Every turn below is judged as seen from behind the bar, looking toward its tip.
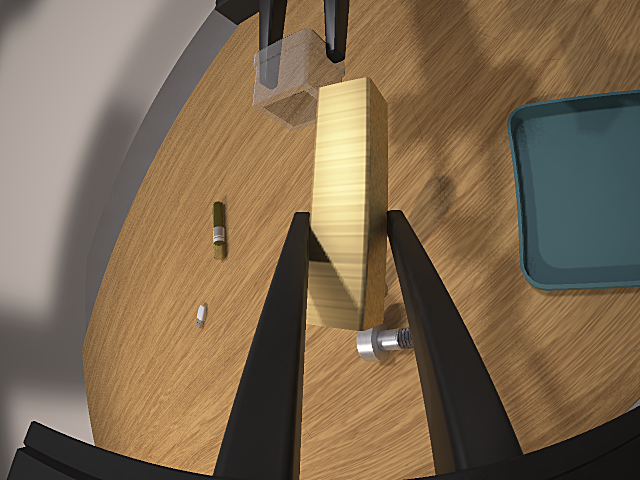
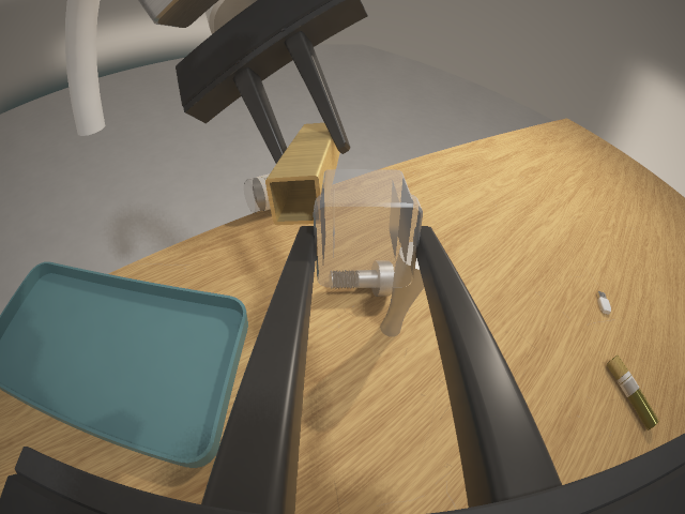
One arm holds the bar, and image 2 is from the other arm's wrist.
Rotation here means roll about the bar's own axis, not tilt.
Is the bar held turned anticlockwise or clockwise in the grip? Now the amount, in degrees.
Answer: anticlockwise, 27 degrees
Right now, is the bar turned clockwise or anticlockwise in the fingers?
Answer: anticlockwise
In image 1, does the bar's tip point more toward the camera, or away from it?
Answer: away
